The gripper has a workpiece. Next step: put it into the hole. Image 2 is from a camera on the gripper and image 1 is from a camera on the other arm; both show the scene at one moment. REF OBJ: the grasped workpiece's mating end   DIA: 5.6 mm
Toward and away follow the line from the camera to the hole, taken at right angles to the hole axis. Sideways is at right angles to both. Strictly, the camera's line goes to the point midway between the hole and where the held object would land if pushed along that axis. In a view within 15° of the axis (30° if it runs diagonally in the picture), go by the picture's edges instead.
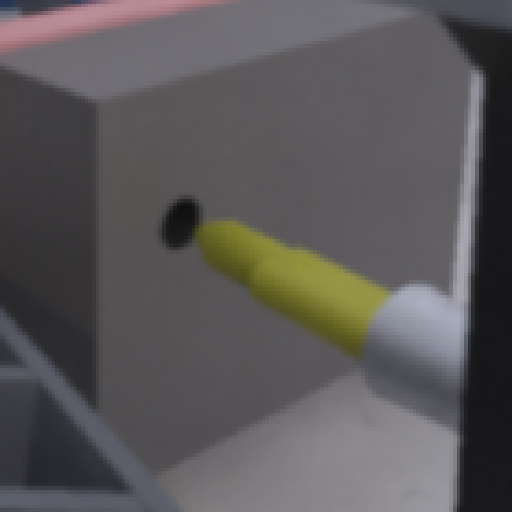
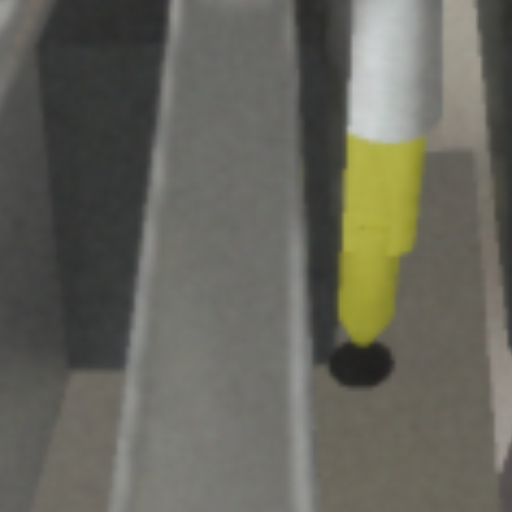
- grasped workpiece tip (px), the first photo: (203, 234)
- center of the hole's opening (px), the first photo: (181, 223)
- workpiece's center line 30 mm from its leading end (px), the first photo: (446, 364)
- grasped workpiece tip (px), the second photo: (362, 334)
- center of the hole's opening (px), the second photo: (361, 363)
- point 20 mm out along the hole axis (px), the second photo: (354, 184)
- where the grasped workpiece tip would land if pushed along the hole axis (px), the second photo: (363, 364)
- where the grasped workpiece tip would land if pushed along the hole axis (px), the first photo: (179, 223)

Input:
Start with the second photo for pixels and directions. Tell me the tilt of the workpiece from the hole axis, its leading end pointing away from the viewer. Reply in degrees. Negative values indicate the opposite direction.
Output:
2
